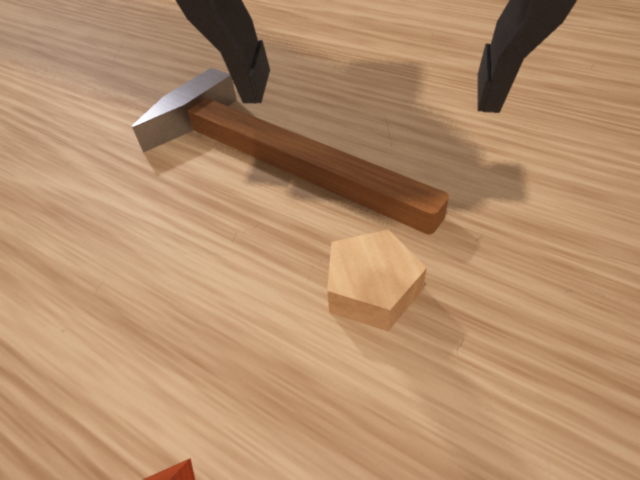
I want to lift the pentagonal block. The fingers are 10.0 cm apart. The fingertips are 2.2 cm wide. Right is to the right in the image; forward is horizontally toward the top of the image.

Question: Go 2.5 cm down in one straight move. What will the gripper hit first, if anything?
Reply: Nothing
